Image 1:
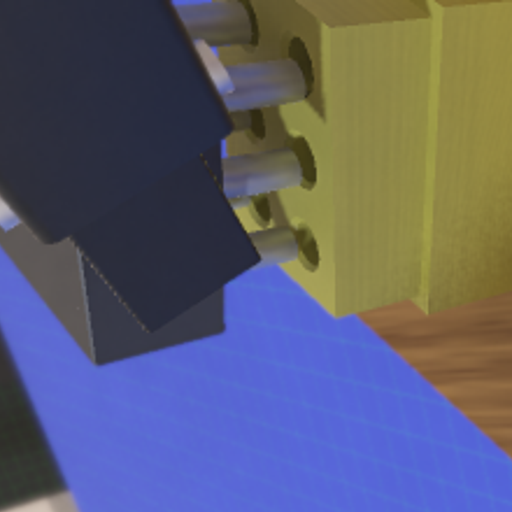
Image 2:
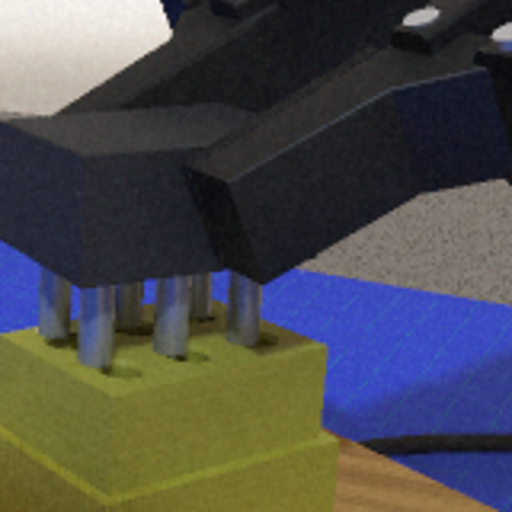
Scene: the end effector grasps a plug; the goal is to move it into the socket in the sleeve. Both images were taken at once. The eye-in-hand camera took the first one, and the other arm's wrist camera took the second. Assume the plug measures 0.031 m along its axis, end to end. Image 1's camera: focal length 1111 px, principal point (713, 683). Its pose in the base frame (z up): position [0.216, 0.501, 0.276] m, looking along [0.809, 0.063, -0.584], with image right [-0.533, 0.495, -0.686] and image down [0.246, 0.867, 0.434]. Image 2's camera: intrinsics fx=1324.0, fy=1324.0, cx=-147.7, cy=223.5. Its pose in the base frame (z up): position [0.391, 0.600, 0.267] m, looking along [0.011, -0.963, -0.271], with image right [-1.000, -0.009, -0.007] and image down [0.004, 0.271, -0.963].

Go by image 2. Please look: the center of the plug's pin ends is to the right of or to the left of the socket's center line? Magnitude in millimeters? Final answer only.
2.1 mm left
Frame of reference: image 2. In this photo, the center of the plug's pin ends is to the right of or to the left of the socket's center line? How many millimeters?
2.1 mm left
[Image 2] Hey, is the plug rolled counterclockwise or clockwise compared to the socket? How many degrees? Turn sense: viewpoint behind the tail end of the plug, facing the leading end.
8° clockwise
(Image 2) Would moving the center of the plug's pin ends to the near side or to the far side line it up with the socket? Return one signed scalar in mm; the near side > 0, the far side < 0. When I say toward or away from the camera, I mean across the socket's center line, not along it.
0.8
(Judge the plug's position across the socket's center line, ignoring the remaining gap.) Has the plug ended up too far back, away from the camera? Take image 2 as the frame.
Yes
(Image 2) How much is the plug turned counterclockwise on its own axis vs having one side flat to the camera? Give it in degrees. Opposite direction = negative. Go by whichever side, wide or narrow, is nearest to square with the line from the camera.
33
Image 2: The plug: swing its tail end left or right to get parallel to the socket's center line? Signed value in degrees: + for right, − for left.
0
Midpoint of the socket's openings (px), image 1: (275, 137)
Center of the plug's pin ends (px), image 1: (266, 138)
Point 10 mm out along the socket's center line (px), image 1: (202, 149)
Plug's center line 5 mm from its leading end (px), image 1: (231, 144)
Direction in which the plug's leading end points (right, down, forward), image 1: [0.69, -0.43, 0.58]
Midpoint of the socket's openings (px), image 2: (161, 339)
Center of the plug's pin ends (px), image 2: (146, 336)
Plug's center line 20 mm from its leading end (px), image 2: (154, 203)
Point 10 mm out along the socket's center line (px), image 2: (165, 274)
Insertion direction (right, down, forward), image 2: [0.01, 0.96, 0.27]
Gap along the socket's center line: 0.1 mm
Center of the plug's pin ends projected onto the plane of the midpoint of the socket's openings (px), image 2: (146, 337)
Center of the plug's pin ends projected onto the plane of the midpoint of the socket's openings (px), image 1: (267, 138)
